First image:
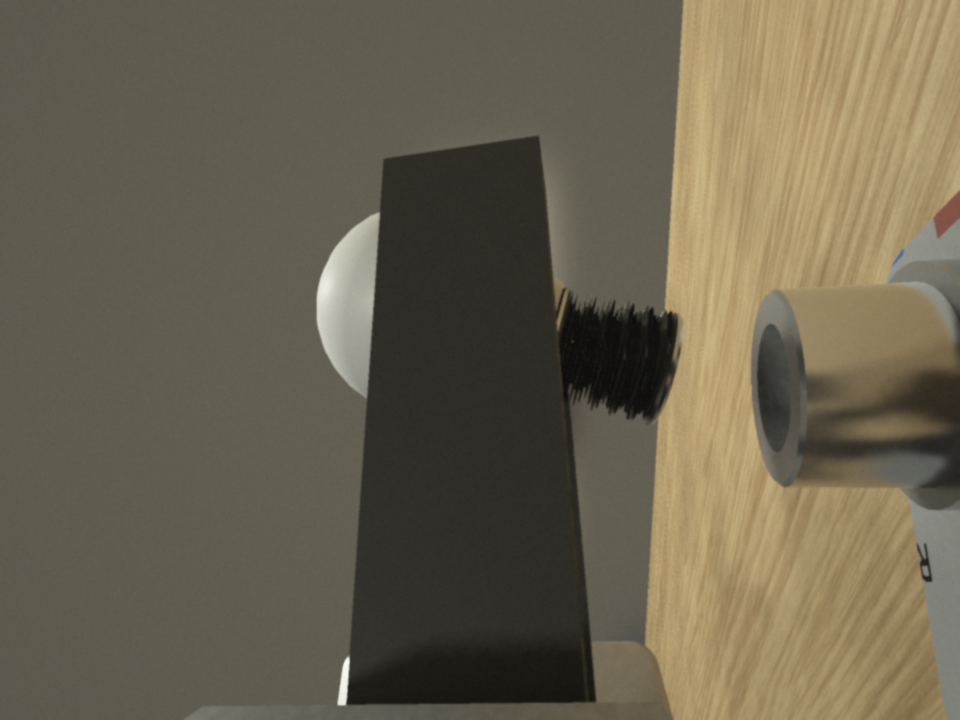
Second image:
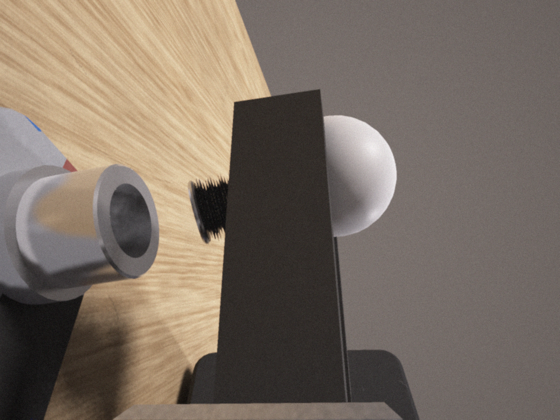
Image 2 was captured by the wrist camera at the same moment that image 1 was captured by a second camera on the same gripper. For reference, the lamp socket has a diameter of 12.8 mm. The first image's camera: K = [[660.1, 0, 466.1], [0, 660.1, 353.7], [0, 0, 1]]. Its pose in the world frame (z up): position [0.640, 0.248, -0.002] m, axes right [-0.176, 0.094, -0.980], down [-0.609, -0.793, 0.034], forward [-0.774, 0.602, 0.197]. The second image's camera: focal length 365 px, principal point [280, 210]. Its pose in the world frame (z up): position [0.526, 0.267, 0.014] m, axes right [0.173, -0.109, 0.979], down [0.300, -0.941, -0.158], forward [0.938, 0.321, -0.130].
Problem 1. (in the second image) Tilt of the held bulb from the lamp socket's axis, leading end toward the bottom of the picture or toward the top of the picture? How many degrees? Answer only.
5° down
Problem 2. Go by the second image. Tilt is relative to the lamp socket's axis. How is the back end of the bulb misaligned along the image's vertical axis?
Tilted up
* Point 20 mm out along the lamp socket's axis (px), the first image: [570, 392]
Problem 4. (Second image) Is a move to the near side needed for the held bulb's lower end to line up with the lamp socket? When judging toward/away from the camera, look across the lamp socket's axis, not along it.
Yes
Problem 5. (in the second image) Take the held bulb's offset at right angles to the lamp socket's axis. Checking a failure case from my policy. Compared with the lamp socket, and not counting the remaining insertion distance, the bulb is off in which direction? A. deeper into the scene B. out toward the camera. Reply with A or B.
A
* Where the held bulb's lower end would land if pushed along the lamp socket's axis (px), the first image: [776, 366]
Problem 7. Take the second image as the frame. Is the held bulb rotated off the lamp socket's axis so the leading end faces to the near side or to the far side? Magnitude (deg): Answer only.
15° to the near side
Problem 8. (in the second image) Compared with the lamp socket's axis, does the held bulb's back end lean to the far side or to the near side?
Far side
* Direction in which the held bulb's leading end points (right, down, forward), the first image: [0.96, 0.24, -0.13]
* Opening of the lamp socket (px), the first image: [772, 387]
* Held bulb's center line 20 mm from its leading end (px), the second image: [304, 184]
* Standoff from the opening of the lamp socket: 10.3 mm
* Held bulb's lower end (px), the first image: [666, 369]
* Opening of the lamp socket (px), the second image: [132, 220]
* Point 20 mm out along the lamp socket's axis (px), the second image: [246, 201]
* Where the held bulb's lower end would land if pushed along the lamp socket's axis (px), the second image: [141, 222]
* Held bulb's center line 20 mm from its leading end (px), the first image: [474, 322]
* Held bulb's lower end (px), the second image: [196, 213]
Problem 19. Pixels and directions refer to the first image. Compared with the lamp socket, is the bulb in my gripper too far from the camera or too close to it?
It's too close to the camera.
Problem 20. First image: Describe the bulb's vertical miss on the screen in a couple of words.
Too far up
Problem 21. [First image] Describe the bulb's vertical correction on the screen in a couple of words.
Move it down
